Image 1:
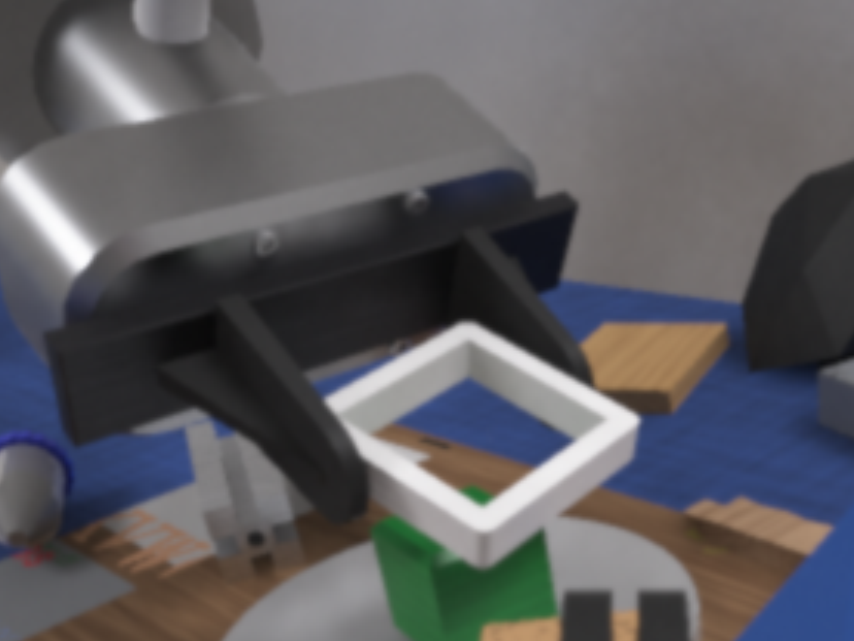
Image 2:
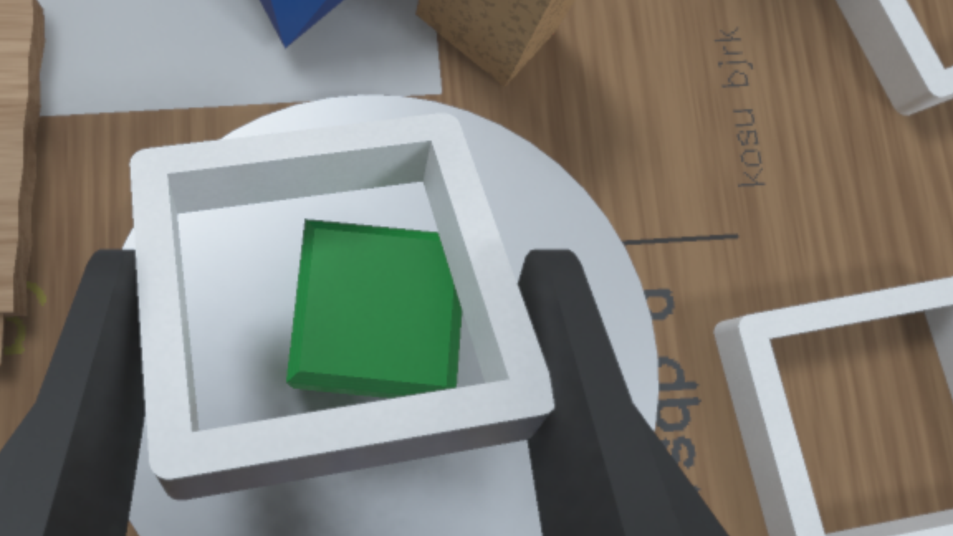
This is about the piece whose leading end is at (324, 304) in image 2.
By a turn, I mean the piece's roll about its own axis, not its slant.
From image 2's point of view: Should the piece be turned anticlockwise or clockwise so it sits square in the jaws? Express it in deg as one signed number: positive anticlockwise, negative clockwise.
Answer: -11
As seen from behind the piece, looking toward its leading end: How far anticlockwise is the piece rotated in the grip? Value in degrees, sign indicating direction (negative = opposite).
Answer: 11
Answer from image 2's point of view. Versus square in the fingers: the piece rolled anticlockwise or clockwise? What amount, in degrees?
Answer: Anticlockwise, 11 degrees
